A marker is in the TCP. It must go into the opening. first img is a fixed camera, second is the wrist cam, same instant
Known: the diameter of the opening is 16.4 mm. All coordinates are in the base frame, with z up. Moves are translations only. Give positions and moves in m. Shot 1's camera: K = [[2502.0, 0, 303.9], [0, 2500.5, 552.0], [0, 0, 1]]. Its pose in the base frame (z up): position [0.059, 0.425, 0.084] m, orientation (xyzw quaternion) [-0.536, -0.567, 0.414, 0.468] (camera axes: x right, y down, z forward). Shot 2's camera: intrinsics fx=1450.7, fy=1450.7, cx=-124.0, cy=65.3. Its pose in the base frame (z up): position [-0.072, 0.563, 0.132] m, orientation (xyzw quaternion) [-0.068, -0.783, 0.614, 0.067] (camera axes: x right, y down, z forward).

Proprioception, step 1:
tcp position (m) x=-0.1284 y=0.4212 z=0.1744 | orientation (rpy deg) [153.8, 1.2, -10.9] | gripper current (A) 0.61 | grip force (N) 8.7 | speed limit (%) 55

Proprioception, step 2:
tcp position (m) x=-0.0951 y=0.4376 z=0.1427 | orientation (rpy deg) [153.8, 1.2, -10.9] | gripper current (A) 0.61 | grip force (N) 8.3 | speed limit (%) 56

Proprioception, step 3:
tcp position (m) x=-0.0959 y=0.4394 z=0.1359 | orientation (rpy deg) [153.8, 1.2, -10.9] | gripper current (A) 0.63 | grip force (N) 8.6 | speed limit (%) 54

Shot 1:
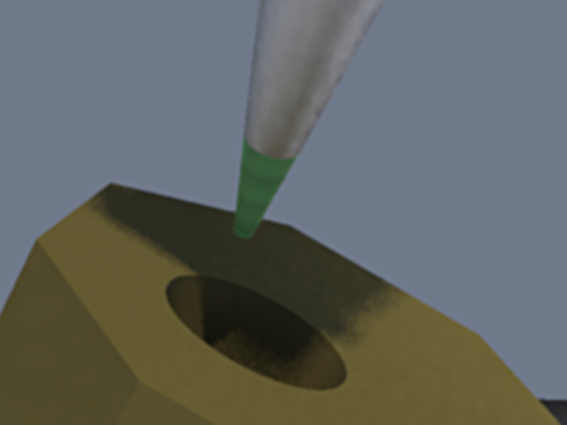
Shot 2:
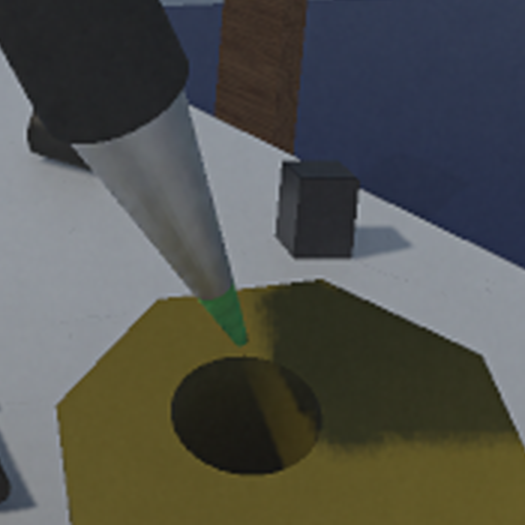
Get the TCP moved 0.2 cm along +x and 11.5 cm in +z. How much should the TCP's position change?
x=0.0020 y=0.0000 z=0.1150
